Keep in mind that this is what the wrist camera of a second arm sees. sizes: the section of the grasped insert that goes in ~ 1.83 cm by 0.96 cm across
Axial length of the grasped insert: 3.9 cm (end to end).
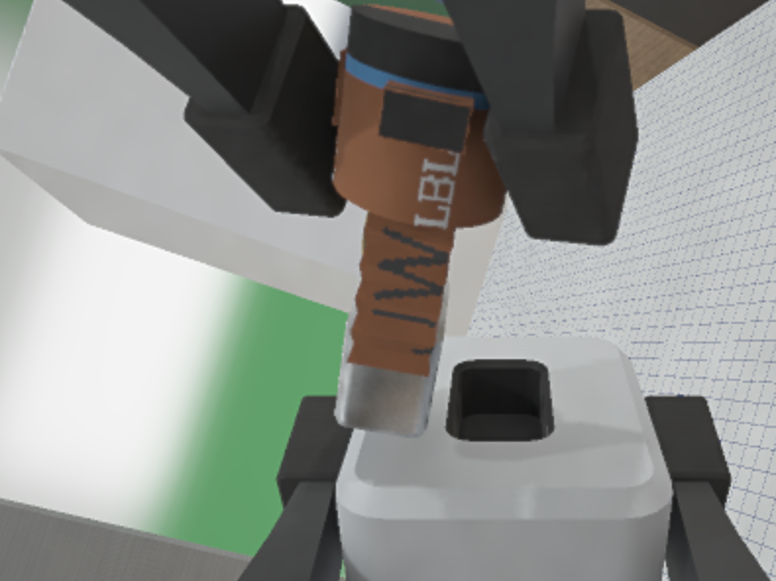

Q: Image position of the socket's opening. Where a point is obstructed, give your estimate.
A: (500, 396)

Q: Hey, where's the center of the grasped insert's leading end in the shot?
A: (388, 392)

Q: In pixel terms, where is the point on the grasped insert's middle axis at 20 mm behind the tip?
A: (415, 223)

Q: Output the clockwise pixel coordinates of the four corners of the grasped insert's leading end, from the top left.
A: (358, 352), (432, 365), (422, 440), (334, 425)

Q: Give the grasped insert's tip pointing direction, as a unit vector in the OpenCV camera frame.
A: [-0.21, 0.86, 0.47]

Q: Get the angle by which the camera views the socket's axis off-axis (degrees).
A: 61.5

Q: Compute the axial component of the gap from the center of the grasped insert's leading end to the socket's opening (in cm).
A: 0.57

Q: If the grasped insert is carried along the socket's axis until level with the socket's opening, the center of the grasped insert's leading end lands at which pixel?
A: (391, 435)

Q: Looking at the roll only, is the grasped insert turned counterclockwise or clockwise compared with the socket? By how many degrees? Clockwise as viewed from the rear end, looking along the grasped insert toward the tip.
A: 1.0° counterclockwise

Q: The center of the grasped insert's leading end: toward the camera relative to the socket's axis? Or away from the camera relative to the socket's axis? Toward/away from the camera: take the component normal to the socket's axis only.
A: toward

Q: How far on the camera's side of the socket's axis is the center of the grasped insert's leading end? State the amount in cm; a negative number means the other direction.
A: 0.85

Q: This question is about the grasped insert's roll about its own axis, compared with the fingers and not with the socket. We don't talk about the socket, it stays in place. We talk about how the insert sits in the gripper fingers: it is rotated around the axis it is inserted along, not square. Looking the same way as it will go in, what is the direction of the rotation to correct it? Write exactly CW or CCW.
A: CW

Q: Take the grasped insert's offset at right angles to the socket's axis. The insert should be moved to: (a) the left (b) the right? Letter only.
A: b

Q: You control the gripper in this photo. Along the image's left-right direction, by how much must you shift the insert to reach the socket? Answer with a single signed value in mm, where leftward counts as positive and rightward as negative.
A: -13.4 mm

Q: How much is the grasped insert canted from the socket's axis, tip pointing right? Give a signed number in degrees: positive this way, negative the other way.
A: -11.8

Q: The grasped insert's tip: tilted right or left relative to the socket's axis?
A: left
